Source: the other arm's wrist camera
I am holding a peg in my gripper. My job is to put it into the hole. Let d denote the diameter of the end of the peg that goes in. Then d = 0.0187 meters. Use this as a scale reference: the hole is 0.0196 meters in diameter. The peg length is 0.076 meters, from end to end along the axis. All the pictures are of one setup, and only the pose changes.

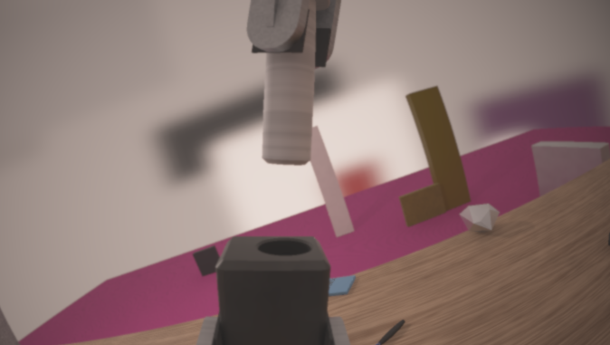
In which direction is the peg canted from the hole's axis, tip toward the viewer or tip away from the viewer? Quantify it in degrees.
1 deg away
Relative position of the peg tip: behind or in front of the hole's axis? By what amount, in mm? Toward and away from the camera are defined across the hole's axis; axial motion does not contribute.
10.4 mm behind
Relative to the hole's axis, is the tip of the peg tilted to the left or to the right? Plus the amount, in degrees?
2 deg left
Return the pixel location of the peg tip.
(286, 163)
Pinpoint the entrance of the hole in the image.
(284, 245)
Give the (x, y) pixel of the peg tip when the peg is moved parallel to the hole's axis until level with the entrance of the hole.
(285, 237)
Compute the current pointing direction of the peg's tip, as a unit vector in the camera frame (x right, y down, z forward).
[-0.04, 0.97, 0.24]

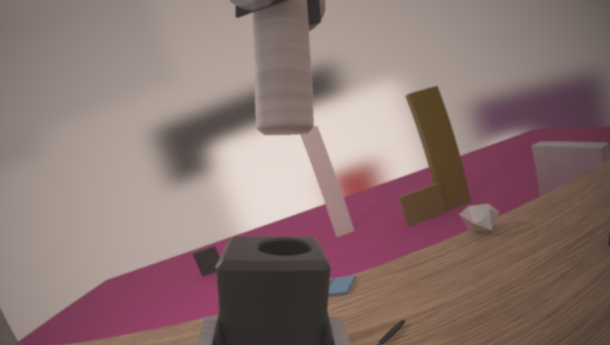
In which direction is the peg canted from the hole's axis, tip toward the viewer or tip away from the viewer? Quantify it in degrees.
1 deg toward
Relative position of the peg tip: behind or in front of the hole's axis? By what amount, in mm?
6.4 mm in front
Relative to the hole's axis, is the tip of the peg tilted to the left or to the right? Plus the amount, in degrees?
2 deg right
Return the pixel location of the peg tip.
(285, 133)
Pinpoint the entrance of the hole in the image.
(284, 245)
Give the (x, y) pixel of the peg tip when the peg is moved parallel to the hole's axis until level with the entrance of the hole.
(284, 251)
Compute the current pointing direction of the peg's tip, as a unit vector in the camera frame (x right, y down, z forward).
[0.04, 0.98, 0.20]

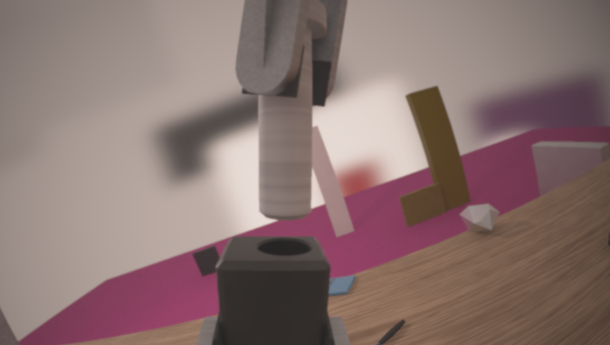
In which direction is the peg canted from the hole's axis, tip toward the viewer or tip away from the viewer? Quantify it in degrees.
0 deg
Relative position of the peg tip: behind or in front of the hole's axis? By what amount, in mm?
0.0 mm
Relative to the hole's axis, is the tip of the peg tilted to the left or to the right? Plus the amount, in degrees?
0 deg
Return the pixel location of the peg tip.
(284, 215)
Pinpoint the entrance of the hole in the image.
(284, 245)
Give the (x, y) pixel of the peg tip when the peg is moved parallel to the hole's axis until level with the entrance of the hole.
(284, 245)
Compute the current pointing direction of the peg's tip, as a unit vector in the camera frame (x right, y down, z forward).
[0.00, 0.98, 0.22]

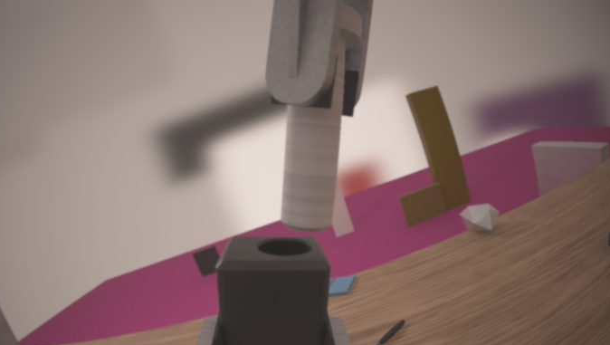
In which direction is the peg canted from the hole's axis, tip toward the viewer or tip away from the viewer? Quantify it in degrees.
2 deg away
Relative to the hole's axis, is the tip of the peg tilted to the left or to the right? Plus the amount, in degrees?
3 deg left
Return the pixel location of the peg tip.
(305, 225)
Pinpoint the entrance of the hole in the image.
(284, 245)
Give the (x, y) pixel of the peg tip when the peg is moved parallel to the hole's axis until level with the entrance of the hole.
(305, 246)
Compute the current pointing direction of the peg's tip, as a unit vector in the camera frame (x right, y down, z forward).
[-0.06, 0.96, 0.26]

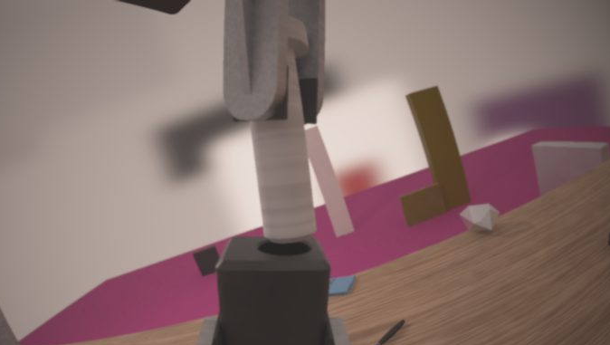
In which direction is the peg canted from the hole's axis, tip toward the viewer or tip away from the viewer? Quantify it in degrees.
3 deg toward
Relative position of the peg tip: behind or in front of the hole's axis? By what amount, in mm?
1.7 mm in front
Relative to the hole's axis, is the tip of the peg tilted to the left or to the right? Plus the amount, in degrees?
7 deg right
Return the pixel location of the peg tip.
(290, 237)
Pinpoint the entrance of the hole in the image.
(284, 245)
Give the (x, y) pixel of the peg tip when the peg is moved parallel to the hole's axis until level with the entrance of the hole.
(290, 247)
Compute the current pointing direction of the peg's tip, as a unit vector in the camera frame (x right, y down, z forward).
[0.12, 0.98, 0.16]

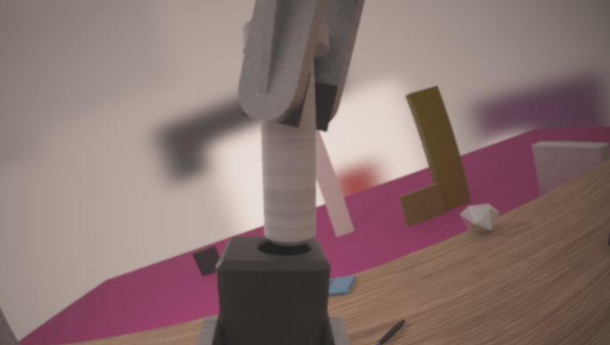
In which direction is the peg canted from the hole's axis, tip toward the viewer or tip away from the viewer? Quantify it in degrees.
2 deg away
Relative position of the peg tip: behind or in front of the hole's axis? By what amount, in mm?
0.3 mm behind
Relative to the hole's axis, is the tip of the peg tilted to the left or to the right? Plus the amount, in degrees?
1 deg right
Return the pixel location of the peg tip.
(290, 238)
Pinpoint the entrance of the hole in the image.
(284, 245)
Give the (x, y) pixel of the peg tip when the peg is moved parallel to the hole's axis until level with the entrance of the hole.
(290, 245)
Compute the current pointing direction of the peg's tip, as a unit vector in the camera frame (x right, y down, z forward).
[0.03, 0.97, 0.26]

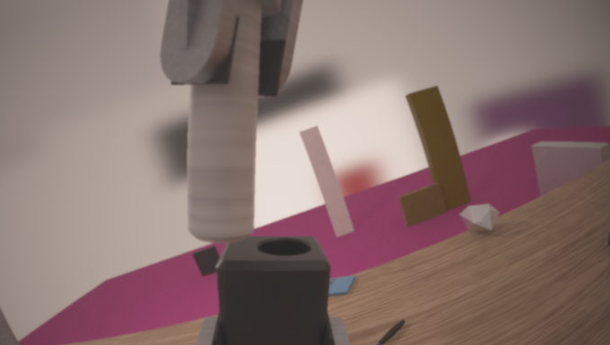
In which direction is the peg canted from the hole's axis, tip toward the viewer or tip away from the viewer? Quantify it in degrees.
2 deg toward
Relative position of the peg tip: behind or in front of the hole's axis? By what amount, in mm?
22.8 mm in front
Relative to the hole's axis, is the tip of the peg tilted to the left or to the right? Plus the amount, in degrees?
2 deg left
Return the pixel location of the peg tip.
(221, 236)
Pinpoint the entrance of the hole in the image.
(284, 245)
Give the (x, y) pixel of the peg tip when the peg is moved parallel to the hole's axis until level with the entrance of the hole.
(223, 271)
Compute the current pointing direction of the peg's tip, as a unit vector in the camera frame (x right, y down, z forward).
[-0.03, 0.98, 0.18]

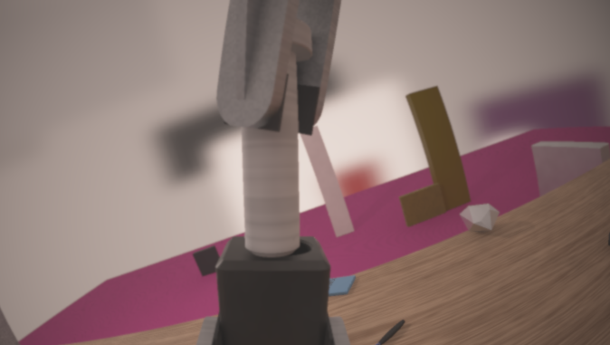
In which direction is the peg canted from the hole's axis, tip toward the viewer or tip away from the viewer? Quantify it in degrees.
2 deg toward
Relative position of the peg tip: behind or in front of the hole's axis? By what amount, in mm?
6.4 mm in front
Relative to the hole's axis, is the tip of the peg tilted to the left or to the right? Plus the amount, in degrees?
1 deg right
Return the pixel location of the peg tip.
(272, 250)
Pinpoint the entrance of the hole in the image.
(284, 245)
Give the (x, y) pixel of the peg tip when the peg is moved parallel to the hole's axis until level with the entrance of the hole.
(272, 251)
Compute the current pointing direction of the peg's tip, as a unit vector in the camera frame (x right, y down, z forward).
[0.02, 0.98, 0.18]
